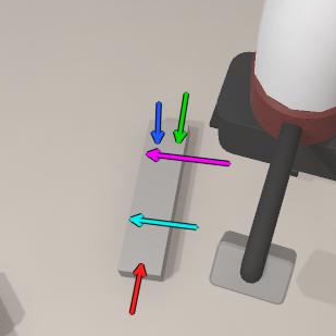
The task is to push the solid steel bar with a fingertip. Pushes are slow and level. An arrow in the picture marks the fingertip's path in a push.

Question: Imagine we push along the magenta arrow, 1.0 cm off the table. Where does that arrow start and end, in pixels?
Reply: From (228, 163) to (148, 154)

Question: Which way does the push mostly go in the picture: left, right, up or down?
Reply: left

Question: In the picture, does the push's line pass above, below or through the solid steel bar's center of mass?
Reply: Above it

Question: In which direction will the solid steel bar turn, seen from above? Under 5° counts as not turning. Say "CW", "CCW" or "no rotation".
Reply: CCW
